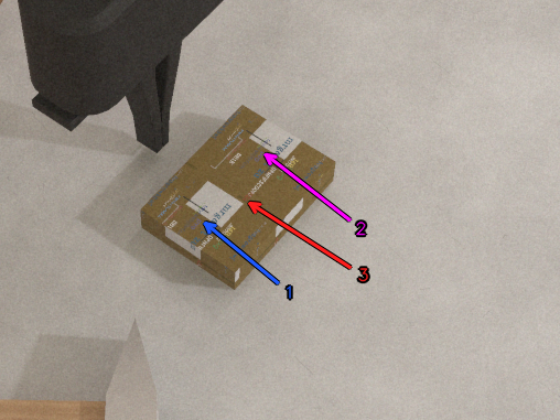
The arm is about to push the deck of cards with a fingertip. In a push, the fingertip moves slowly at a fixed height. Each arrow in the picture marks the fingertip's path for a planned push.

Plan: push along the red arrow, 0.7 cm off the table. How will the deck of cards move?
It slides along with almost no turn.
